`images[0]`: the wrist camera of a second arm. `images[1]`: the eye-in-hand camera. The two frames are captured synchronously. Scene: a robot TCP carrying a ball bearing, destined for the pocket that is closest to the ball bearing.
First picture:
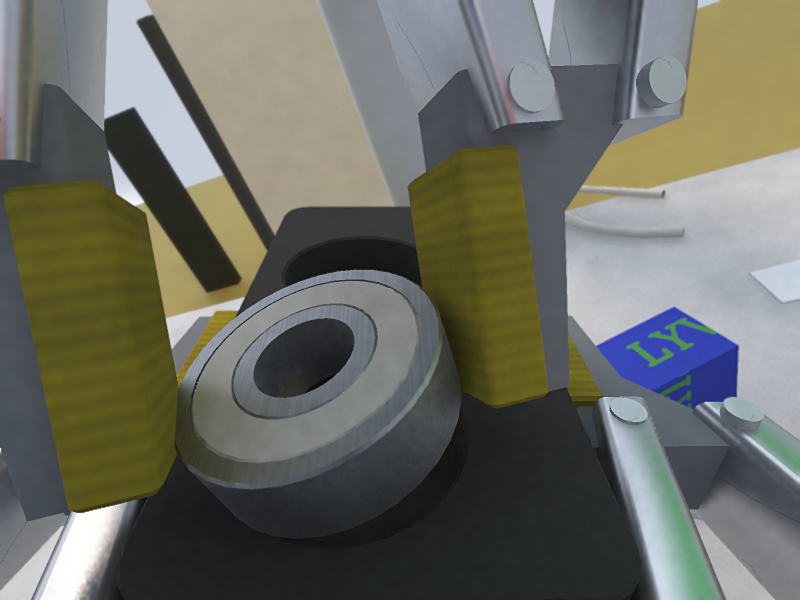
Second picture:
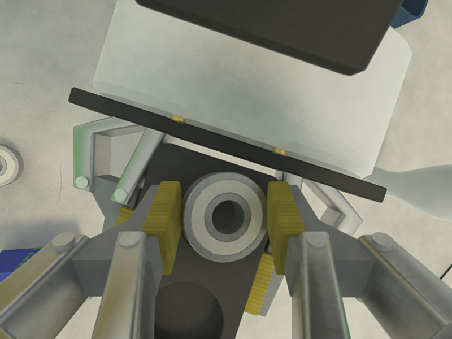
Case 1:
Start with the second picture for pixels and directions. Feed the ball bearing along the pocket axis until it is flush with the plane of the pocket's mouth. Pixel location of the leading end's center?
[220, 210]

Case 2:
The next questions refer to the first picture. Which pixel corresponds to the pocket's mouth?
[344, 428]

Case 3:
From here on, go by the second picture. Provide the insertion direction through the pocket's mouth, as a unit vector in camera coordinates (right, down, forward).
[0.00, 0.00, 1.00]

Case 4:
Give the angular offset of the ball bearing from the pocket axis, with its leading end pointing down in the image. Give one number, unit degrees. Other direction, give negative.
0

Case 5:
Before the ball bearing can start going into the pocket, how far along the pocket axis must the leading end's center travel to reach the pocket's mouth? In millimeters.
5.5 mm

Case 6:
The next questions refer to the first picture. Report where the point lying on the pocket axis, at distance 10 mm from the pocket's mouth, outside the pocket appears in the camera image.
[339, 364]

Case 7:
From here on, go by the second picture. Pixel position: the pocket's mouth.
[217, 216]

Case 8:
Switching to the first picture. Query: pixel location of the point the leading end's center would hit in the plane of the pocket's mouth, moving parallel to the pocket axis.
[338, 443]

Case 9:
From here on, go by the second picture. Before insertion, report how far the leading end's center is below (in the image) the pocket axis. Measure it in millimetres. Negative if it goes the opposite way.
-2.0

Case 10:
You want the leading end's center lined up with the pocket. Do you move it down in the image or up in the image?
down

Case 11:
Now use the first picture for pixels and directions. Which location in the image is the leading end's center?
[335, 408]

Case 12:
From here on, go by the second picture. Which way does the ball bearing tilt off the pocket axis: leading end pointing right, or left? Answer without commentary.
left

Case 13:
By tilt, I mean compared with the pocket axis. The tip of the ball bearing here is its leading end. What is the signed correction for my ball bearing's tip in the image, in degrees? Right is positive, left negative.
18°

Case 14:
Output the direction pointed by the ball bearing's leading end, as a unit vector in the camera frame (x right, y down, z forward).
[-0.30, 0.00, 0.95]

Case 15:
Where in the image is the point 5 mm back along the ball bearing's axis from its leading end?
[224, 215]

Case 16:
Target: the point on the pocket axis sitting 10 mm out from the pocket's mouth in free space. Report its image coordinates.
[216, 221]

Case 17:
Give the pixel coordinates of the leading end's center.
[220, 213]

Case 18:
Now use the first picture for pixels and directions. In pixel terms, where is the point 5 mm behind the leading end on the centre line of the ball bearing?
[317, 379]

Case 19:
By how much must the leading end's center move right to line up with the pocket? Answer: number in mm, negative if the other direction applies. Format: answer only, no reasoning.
0.8

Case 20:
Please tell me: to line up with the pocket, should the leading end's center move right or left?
right

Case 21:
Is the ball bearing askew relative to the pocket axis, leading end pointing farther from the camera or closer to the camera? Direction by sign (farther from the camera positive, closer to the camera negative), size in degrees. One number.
3

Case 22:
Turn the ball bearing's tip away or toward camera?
toward
